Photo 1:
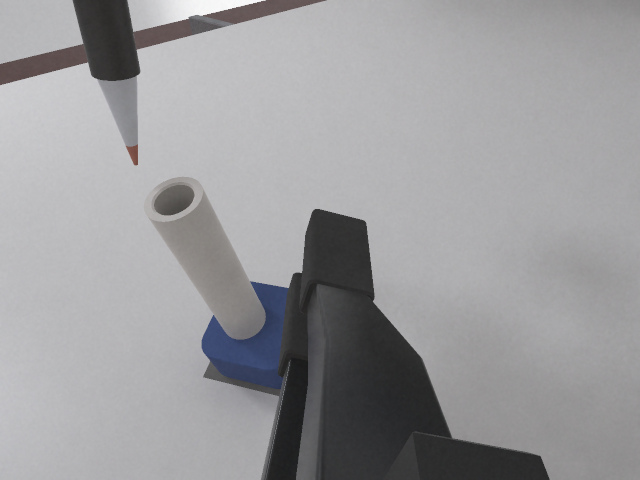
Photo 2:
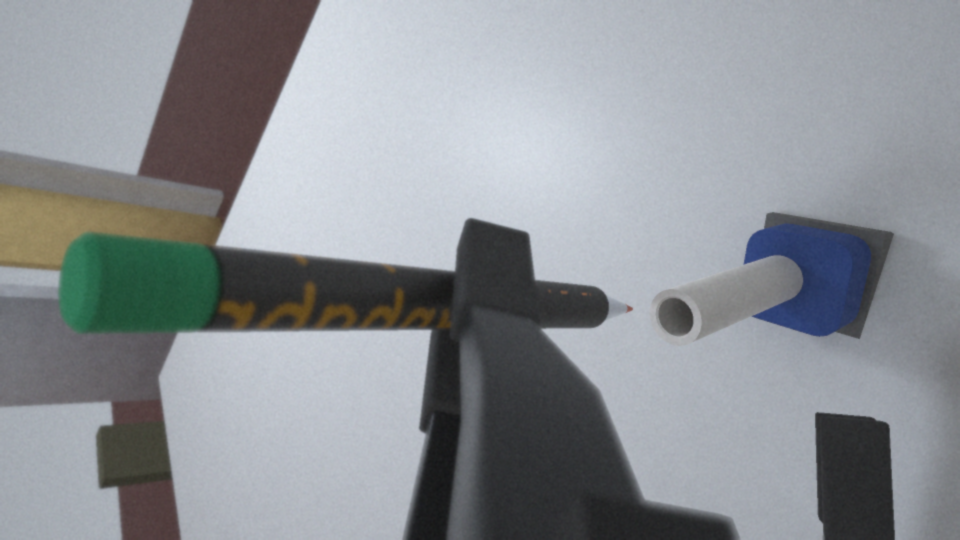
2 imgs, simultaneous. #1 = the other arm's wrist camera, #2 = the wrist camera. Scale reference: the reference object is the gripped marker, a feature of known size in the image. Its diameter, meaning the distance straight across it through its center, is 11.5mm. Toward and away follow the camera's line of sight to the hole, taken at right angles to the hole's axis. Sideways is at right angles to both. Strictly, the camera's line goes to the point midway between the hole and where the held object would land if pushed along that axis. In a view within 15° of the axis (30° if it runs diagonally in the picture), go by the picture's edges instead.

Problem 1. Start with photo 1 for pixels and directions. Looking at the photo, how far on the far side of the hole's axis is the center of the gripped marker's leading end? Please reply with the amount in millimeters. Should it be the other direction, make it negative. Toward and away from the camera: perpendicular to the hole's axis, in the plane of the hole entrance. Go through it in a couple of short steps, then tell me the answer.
Photo 1: leading end at x=136, y=164, hole at x=173, y=198
Photo 2: leading end at x=631, y=308, hole at x=674, y=317
Let g be the gap along the axis, d the offset away from photo 1's camera, and s the offset to the right in photo 1
s ≈ -4.0 mm
In photo 1 it looks 13.0 mm out along the axis: 0.77 g + 0.64 d + 0.01 s = 13.0
In photo 2 it looks -7.0 mm across the axis (down is positive): -0.97 d - 0.23 s = -7.0
Solving: g = 10.1 mm, d = 8.2 mm
Answer: 8.2

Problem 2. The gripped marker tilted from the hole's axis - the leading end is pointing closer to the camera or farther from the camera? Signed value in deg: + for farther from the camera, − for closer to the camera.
-4

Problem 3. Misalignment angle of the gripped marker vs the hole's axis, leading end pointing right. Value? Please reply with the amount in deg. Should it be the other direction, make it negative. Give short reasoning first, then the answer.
Leading end at x=136, y=164
30 mm back along its center line: x=112, y=56
If it were straight, that would be at x=77, y=70
The difference has a component of 37.9 px right
At about 4.32 px/mm, that's 37.9 / 4.32 = 8.8 mm
Its back end leans asin(8.8 / 30) = 17° that way, so its leading end points left
Answer: -17

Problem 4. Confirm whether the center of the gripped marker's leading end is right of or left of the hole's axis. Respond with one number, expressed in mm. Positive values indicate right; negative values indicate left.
-4.0

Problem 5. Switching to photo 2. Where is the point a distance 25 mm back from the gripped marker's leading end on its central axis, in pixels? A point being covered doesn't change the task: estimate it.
x=591, y=307

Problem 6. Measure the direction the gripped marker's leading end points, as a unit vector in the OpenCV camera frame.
[0.63, 0.08, 0.77]

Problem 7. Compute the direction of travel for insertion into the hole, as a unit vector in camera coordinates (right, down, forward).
[0.77, -0.16, 0.62]

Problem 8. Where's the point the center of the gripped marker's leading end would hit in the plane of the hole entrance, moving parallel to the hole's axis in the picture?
x=650, y=302

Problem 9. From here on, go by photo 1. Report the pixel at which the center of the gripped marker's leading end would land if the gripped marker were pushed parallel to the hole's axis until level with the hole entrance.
x=151, y=189
